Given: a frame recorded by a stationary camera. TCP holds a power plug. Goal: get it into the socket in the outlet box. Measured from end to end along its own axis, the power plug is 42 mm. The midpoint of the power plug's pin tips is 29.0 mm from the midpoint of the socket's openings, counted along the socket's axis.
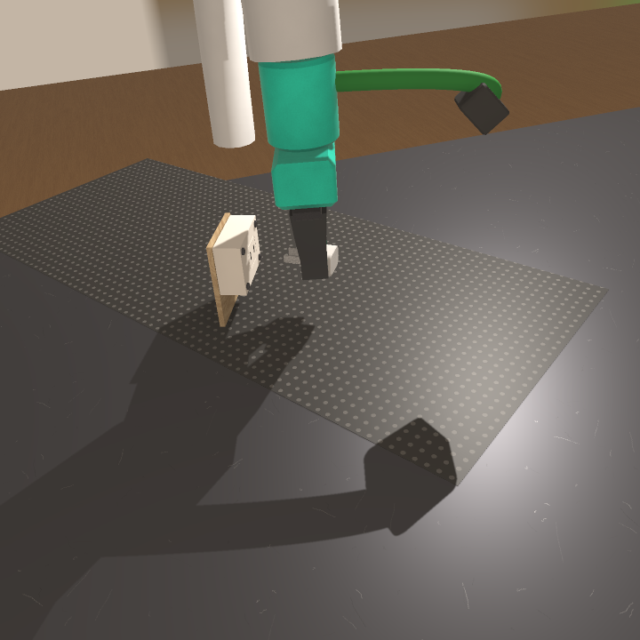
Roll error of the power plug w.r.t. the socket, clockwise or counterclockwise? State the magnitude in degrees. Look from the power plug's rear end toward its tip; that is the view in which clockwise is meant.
Unclear from this view: somewhere between 11° clockwise and 17° counterclockwise. A closer look or another angle would help.
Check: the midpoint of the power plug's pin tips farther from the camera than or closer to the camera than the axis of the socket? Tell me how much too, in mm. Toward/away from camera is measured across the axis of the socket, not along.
Unclear from this view: probably between 5.0 mm closer and 10.0 mm farther. A closer look or another angle would help.
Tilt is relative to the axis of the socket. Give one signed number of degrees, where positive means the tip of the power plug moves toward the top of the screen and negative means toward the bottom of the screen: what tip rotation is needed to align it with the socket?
-6
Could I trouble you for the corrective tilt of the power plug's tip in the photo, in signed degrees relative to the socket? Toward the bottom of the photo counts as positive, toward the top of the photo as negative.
+6°
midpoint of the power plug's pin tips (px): [286, 254]
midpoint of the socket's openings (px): [252, 252]
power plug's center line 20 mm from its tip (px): [308, 257]
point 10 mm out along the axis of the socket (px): [263, 252]
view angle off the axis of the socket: 76°
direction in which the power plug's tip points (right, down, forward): [-0.96, -0.14, 0.26]
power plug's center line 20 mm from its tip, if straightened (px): [309, 255]
